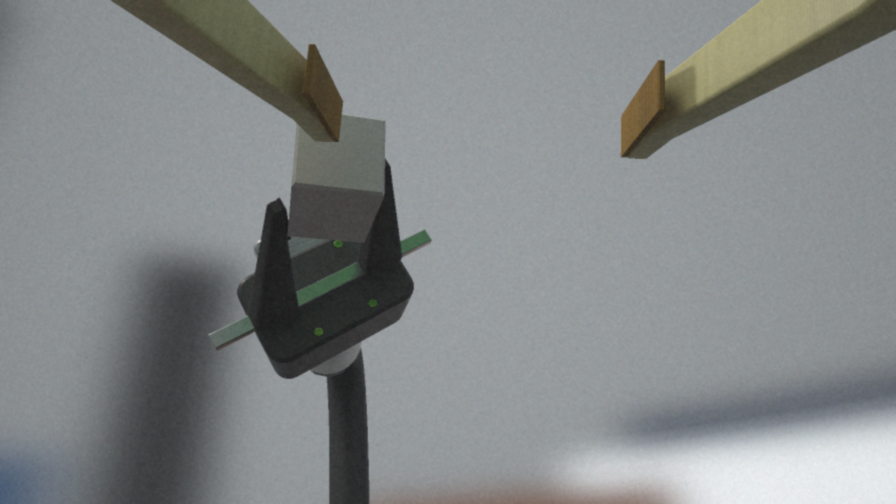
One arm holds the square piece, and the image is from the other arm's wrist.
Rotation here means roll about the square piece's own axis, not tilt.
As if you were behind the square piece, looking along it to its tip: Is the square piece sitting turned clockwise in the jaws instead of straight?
no
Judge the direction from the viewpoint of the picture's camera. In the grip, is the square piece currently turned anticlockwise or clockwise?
clockwise
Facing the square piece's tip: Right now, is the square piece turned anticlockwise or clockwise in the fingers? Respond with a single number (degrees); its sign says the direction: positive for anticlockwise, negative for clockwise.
-31
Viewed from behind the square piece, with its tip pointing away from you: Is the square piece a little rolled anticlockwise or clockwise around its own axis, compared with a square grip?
anticlockwise
